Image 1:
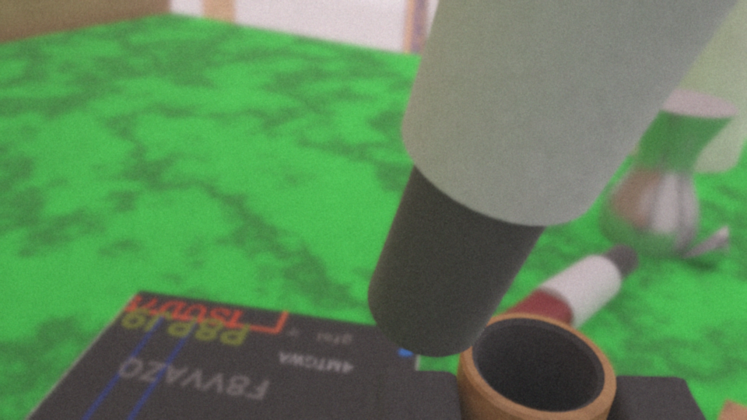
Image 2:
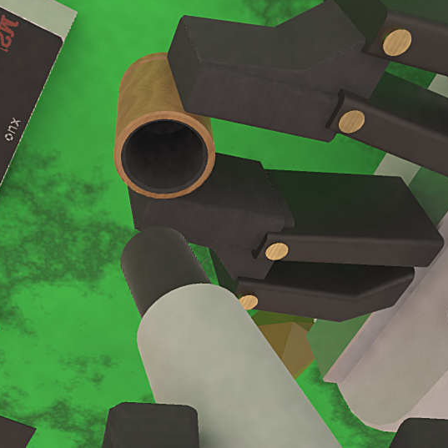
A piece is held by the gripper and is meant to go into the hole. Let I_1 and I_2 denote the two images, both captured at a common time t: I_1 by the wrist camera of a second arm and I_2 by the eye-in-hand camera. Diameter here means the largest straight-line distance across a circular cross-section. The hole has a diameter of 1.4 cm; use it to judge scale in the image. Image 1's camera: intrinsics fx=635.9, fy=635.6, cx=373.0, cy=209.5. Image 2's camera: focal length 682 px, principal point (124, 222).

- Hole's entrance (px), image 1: (537, 361)
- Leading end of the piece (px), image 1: (424, 308)
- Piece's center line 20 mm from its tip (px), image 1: (494, 164)
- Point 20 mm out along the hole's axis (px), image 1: (575, 215)
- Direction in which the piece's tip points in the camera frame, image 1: [-0.24, 0.71, 0.67]
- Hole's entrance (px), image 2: (164, 157)
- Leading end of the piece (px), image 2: (154, 256)
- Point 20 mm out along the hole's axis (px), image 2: (166, 225)
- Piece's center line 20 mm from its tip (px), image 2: (188, 324)
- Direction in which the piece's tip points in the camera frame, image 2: [-0.22, -0.48, 0.85]
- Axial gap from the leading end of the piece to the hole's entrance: 9.4 mm
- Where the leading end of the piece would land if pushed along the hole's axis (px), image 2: (154, 224)
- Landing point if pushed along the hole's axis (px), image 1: (415, 373)
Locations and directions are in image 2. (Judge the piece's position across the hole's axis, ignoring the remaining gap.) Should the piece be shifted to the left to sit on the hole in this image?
No
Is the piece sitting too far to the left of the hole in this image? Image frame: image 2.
Yes
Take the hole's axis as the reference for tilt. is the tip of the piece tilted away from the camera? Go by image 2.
yes
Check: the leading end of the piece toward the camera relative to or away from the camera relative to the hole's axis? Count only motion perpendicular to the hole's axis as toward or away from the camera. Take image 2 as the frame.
Away
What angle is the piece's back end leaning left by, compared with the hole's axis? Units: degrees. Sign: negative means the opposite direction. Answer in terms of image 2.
-15
